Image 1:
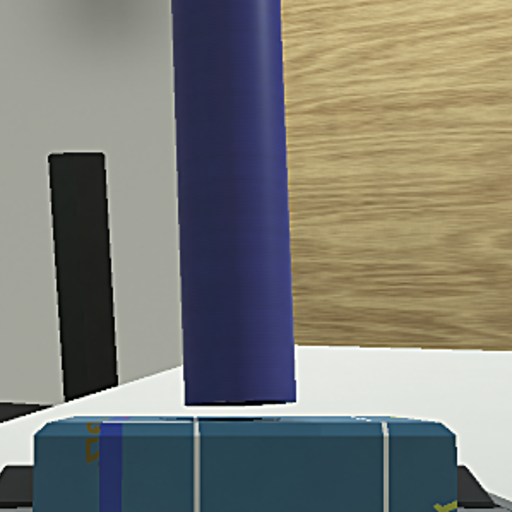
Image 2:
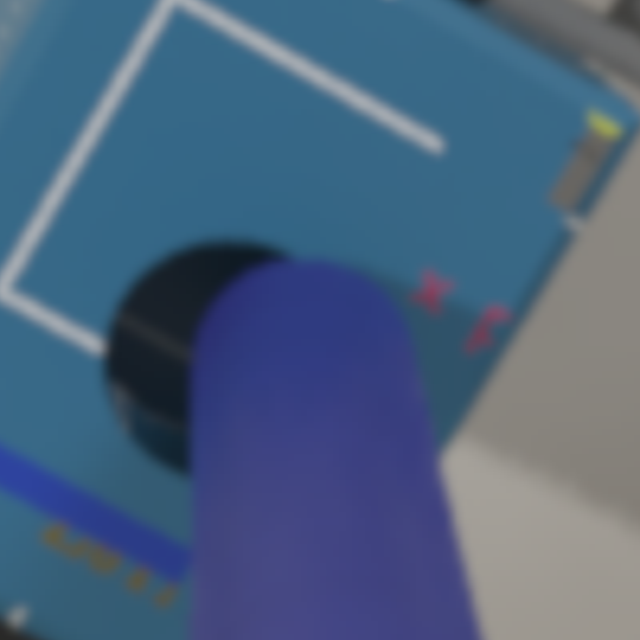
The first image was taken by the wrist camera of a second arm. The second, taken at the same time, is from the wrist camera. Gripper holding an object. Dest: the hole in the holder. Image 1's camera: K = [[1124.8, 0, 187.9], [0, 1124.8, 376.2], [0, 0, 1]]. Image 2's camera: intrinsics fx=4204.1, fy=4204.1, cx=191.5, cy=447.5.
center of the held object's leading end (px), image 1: [240, 403]
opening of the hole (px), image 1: [220, 419]
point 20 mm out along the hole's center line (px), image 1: [220, 256]
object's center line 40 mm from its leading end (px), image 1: [228, 76]
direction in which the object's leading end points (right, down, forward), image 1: [0.03, 1.00, -0.08]
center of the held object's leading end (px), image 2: [304, 367]
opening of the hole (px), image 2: [227, 361]
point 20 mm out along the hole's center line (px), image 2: [255, 436]
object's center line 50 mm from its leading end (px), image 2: [328, 580]
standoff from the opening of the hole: 2 mm
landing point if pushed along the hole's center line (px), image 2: [301, 360]
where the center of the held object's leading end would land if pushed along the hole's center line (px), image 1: [240, 420]
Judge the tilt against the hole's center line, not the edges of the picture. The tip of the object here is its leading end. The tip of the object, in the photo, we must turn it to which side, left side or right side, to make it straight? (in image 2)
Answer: left
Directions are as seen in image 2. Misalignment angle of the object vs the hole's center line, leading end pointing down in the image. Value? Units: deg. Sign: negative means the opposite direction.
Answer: 0
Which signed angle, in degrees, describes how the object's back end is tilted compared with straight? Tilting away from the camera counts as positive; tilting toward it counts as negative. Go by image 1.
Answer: +4°
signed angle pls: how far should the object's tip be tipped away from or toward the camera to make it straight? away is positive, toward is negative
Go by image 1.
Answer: +4°
